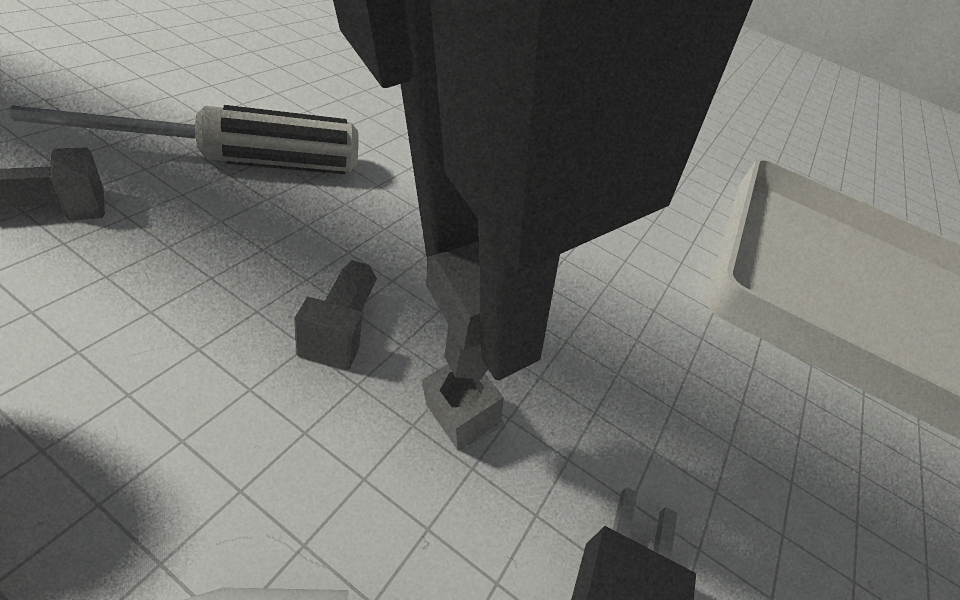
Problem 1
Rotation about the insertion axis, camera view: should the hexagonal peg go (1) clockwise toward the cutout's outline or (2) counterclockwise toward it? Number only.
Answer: 2
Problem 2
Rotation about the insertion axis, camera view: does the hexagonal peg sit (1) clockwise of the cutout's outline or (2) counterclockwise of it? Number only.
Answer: 1
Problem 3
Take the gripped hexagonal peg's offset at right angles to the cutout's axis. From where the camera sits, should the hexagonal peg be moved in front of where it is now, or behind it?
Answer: behind
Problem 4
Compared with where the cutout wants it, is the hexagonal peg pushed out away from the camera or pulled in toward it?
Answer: Pulled in
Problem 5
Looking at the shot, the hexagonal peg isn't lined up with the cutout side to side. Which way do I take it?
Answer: Left
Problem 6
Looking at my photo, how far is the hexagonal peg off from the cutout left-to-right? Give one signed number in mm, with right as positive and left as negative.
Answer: +2 mm
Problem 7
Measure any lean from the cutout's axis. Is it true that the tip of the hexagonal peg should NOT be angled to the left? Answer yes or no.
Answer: yes
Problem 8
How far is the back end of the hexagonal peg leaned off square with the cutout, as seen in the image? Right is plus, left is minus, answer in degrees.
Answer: 6.6°
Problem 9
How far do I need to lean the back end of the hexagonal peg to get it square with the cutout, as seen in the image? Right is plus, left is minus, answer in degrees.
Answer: -6.6°
